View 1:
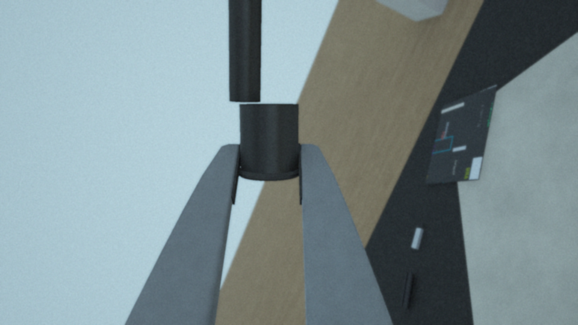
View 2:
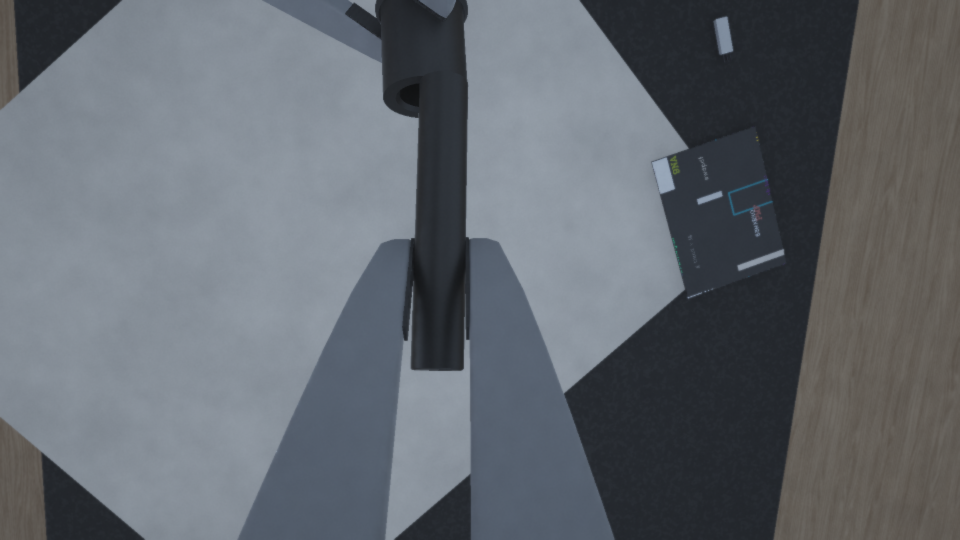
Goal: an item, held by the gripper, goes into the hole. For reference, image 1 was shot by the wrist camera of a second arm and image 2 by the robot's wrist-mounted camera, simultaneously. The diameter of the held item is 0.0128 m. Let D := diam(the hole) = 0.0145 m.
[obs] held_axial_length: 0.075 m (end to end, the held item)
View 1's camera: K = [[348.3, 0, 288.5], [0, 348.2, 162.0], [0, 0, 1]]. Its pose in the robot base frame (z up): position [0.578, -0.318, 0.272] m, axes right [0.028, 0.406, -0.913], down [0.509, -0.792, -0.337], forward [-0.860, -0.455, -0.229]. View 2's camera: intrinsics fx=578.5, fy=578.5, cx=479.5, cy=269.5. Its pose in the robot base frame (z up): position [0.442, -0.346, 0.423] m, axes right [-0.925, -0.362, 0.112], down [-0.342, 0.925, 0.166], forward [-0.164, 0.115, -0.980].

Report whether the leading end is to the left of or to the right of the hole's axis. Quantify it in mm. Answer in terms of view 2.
Right, 5.1 mm
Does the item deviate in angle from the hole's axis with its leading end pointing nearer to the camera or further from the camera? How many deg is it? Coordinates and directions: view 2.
Nearer, 1°
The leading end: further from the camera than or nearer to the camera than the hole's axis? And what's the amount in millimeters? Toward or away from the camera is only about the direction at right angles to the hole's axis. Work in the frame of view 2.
Nearer, 9.1 mm
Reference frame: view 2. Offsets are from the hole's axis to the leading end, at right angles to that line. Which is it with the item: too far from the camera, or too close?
Too close to the camera, 9.1 mm.
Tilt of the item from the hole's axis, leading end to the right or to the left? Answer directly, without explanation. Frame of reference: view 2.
Right
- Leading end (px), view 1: (244, 101)
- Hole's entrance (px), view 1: (269, 103)
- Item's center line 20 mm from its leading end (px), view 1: (245, 50)
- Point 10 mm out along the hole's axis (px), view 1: (268, 78)
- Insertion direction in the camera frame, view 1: [0.00, 0.99, 0.17]
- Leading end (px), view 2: (444, 83)
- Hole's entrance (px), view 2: (425, 98)
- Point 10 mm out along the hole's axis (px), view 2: (427, 131)
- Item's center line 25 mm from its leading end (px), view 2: (441, 173)
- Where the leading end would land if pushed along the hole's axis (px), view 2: (443, 80)
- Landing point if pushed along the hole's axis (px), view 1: (244, 103)
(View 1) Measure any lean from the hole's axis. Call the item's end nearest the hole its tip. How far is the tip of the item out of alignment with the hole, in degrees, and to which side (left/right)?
2 degrees, left
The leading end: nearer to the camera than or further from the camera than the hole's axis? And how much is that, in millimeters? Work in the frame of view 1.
Further, 3.8 mm
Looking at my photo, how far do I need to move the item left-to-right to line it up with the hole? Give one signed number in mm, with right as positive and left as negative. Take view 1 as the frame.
+9.7 mm
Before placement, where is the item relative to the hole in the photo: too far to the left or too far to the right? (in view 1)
It's too far to the left.
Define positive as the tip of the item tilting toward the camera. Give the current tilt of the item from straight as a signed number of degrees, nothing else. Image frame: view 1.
-4
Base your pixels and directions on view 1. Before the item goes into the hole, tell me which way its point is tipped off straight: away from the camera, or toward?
Away
